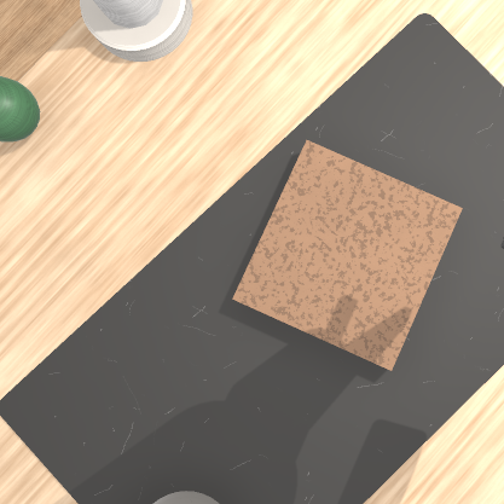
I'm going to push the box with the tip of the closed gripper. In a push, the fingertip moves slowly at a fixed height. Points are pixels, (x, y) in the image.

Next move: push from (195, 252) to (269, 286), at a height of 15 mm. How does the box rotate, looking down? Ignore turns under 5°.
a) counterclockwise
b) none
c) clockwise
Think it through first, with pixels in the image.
In the image, it goes mostly right.
The center of mass is at (348, 255).
The push's line passes below the center of mass.
Pushing right, below the center of mass, turns it counterclockwise.
Answer: a
